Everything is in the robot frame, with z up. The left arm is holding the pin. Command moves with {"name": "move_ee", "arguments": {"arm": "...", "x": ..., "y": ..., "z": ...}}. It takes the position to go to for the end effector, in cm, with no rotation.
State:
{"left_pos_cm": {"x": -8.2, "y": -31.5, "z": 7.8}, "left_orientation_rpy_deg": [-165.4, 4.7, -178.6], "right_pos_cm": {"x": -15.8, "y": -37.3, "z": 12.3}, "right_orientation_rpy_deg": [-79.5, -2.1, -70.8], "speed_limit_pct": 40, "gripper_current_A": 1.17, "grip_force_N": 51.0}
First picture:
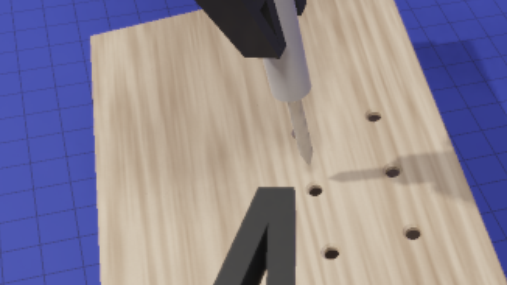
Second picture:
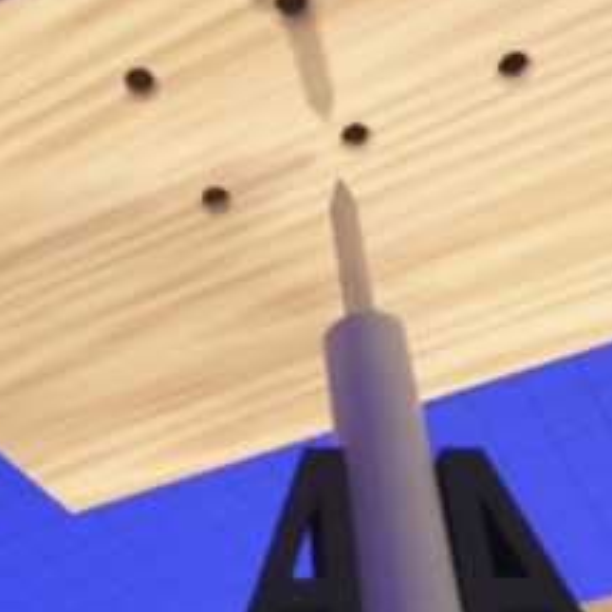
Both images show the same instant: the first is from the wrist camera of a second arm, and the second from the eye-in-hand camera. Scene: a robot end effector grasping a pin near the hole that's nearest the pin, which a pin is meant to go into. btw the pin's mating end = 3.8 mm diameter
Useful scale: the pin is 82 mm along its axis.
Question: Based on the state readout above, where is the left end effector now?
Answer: {"x": -8.2, "y": -31.5, "z": 7.8}
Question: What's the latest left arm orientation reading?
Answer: [-165.4, 4.7, -178.6]
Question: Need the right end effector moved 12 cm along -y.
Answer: {"name": "move_ee", "arguments": {"arm": "right", "x": -15.8, "y": -49.3, "z": 12.3}}
